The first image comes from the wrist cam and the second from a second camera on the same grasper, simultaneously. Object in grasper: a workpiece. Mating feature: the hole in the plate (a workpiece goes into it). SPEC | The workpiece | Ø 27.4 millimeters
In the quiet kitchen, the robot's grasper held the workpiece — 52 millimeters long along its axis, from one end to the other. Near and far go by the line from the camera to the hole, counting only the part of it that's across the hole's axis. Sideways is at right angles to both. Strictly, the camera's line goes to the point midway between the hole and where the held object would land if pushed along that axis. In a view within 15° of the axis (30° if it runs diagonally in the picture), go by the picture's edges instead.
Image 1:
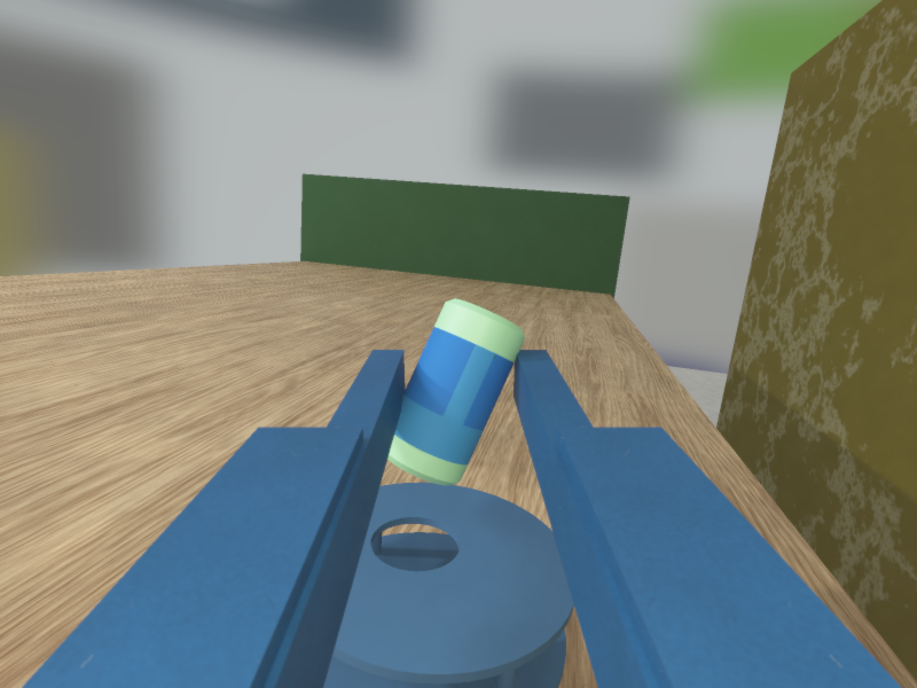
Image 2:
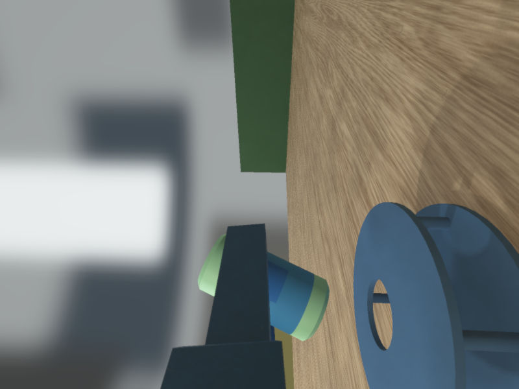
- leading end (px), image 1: (418, 467)
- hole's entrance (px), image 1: (415, 541)
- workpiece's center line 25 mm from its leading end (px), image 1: (451, 394)
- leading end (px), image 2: (317, 310)
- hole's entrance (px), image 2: (378, 312)
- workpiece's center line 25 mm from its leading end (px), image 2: (265, 285)
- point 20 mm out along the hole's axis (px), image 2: (331, 310)
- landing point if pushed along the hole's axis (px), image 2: (377, 313)
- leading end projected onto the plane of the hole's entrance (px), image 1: (412, 540)
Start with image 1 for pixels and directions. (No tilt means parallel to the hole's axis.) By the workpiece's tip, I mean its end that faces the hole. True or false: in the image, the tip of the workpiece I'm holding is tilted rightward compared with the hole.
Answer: False
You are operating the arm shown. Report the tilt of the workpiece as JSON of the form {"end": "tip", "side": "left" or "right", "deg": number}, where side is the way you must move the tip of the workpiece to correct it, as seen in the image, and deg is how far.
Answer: {"end": "tip", "side": "right", "deg": 20.0}
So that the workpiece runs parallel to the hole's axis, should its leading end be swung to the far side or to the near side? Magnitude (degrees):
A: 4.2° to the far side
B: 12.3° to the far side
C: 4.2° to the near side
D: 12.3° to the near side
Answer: B
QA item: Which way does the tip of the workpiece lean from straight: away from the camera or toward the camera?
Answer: The tip leans 12.3° toward the camera.
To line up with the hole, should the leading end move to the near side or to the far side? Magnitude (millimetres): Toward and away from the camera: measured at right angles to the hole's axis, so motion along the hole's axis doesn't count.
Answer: 0.6 mm to the near side
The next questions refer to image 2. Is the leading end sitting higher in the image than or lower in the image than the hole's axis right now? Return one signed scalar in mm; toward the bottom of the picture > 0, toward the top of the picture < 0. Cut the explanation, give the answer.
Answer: 0.3
